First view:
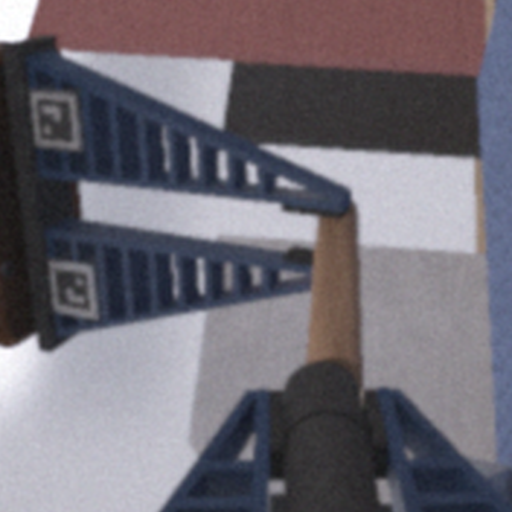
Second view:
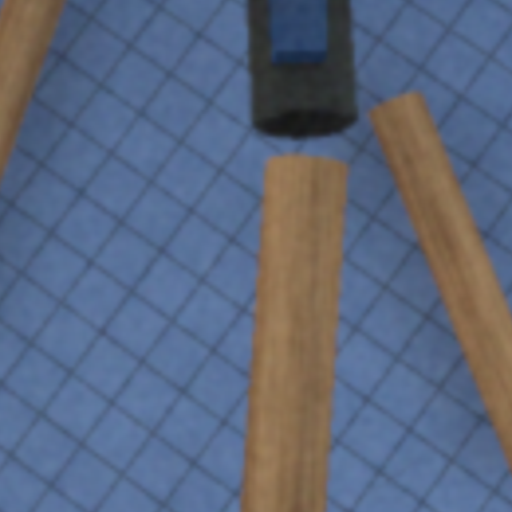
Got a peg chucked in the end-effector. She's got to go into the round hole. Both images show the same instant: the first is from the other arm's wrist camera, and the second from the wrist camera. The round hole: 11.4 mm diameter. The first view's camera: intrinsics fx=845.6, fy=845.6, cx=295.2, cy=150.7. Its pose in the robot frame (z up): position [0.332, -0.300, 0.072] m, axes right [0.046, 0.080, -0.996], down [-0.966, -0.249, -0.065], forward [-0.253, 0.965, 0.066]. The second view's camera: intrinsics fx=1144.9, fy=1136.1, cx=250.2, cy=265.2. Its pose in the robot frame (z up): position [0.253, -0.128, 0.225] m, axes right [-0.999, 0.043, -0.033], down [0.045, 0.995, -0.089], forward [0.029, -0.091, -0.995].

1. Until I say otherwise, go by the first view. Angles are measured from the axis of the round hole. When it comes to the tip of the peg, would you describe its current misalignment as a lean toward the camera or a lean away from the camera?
Away
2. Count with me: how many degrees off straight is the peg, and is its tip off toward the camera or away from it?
6 degrees, away from the camera.
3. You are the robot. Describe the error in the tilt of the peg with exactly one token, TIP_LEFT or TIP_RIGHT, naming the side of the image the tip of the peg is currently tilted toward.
TIP_LEFT
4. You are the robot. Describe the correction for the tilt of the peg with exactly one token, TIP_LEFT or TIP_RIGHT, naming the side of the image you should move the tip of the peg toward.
TIP_RIGHT
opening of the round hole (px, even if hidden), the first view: x=321, y=394
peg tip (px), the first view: x=334, y=382
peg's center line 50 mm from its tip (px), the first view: x=337, y=256
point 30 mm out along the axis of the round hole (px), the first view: x=313, y=321
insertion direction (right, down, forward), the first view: [0.02, 0.25, -0.97]
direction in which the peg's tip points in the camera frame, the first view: [-0.06, 0.36, -0.93]
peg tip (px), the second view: x=306, y=164
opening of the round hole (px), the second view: x=304, y=124
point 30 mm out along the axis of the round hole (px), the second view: x=315, y=345
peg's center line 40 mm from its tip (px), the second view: x=286, y=460
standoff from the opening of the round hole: 4.8 mm
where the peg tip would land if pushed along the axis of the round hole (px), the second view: x=305, y=130
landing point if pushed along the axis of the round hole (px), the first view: x=335, y=395
